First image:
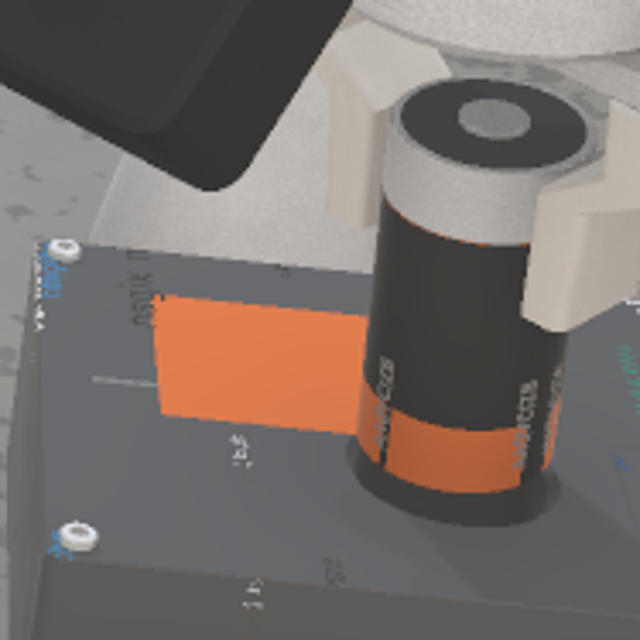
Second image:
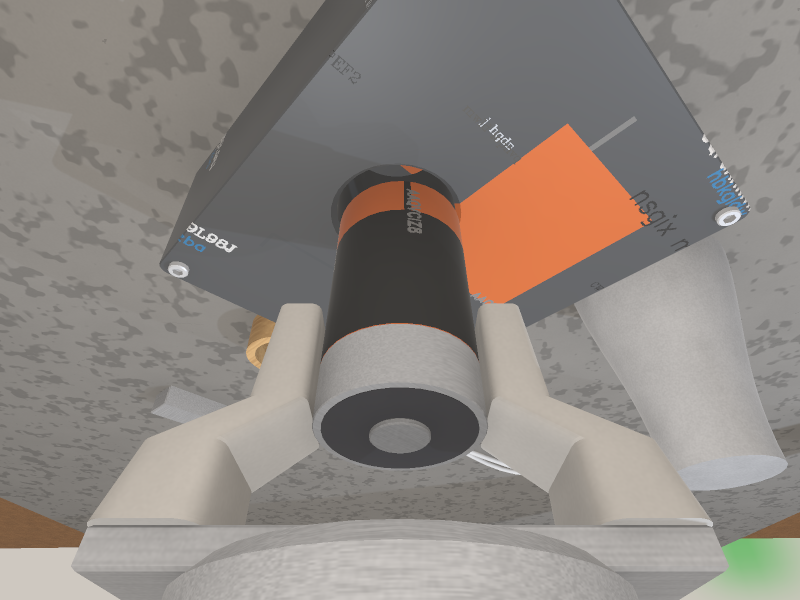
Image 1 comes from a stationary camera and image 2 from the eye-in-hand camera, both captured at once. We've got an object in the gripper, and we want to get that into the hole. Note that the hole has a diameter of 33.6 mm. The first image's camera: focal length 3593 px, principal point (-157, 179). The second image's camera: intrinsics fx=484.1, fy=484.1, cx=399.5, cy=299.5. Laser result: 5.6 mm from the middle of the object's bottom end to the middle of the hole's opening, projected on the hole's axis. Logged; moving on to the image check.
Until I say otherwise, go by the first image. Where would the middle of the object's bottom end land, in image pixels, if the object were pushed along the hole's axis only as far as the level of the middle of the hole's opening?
(448, 467)

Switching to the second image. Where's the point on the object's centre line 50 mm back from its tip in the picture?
(400, 384)

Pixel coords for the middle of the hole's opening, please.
(396, 217)

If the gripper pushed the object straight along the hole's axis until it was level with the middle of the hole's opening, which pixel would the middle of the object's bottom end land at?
(399, 218)

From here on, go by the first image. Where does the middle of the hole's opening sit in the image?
(452, 470)

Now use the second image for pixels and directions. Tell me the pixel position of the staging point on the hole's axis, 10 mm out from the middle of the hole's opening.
(396, 243)

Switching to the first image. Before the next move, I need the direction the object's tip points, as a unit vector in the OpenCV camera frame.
[-0.02, 0.87, 0.50]

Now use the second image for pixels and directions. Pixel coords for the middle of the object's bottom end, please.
(400, 232)

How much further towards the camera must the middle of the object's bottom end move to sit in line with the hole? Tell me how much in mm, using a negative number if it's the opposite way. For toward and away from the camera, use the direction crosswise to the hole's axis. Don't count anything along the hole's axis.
0

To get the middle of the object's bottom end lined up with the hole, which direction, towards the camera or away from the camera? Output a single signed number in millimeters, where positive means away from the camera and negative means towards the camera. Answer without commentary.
0

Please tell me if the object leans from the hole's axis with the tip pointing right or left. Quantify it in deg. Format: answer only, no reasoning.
0 deg

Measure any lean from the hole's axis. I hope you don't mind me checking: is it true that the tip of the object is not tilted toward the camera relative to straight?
Yes

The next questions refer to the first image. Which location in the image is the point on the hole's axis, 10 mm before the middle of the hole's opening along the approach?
(462, 419)

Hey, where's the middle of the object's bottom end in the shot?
(454, 438)

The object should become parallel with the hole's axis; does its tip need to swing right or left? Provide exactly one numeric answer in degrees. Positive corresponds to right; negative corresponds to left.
-3

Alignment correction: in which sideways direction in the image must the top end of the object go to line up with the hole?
Right
